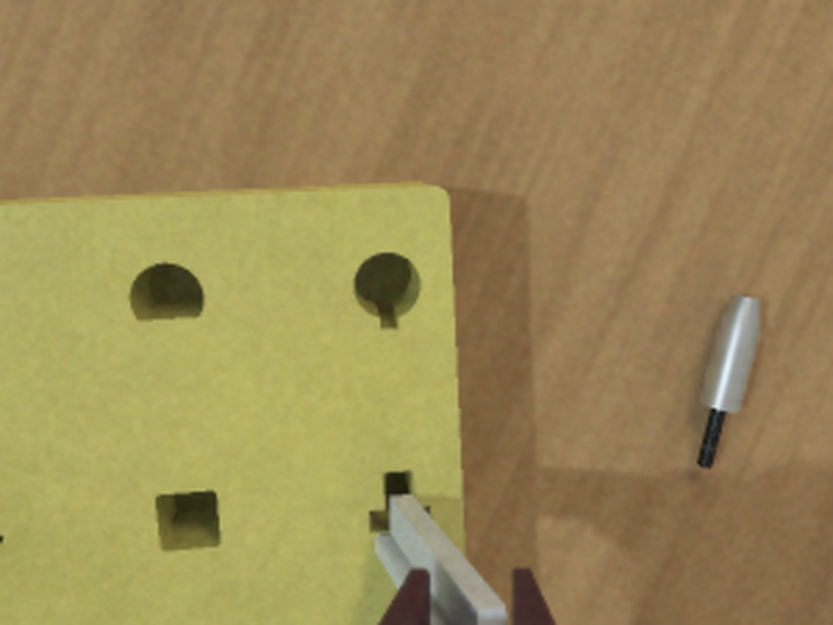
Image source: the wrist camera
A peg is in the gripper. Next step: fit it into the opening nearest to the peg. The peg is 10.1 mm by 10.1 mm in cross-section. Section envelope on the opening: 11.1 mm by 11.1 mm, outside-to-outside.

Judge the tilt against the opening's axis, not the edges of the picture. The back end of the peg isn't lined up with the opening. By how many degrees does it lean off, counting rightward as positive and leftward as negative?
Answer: +9.0°

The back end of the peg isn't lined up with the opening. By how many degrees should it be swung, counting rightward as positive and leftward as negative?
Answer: -9.0°

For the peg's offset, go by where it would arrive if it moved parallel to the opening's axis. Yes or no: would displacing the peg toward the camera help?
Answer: Yes

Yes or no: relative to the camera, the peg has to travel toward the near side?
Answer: Yes

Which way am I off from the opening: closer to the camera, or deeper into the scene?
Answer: Deeper into the scene.
